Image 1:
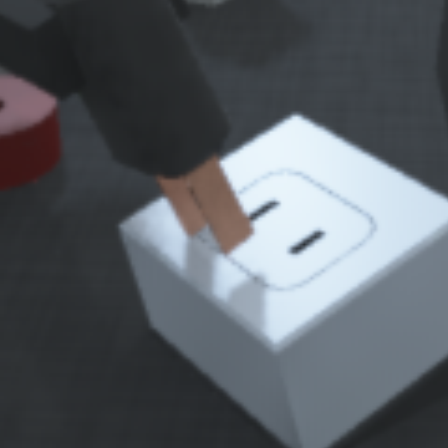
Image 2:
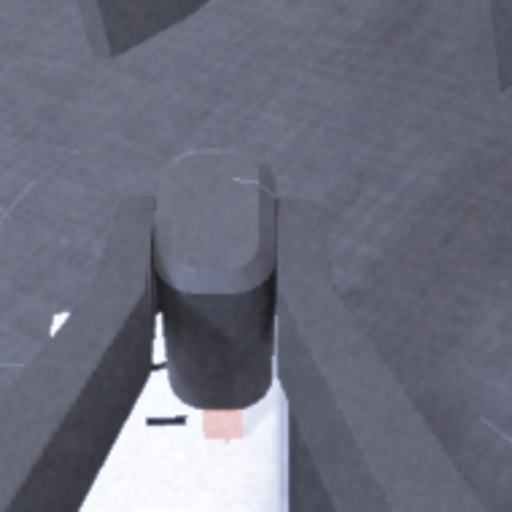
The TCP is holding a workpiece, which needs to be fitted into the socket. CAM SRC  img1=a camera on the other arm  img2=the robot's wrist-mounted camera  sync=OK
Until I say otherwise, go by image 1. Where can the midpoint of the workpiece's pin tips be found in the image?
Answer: (221, 235)

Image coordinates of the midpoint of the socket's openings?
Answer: (283, 226)

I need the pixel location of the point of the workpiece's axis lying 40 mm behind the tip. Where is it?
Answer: (115, 34)

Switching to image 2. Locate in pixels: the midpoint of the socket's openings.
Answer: (169, 392)

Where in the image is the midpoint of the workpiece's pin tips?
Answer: (223, 401)

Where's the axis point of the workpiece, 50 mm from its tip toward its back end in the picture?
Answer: (215, 222)

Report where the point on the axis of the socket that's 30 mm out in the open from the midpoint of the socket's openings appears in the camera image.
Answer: (144, 259)

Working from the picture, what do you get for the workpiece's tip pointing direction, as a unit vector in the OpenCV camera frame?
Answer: [0.00, 0.58, 0.81]

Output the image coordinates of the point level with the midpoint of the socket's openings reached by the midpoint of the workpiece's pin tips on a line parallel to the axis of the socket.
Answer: (224, 409)

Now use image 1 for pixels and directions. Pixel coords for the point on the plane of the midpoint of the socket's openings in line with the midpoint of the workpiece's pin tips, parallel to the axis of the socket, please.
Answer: (223, 245)

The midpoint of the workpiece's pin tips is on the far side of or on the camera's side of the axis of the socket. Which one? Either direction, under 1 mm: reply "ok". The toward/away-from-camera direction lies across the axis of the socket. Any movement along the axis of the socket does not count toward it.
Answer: ok

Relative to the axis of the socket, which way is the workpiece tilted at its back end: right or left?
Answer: Left

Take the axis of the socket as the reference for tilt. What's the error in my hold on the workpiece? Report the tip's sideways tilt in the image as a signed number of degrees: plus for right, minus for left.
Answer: 11°

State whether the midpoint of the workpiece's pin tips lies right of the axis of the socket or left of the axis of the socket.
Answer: Left

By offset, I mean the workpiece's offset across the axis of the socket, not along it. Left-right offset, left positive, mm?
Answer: 10.6 mm

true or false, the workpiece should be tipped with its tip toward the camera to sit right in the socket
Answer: false

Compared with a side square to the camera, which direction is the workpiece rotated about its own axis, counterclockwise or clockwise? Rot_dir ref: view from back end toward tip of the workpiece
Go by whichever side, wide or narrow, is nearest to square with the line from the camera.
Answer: Counterclockwise

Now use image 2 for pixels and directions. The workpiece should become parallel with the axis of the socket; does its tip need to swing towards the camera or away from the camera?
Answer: Towards

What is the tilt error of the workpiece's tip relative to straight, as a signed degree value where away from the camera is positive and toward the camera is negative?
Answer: +15°
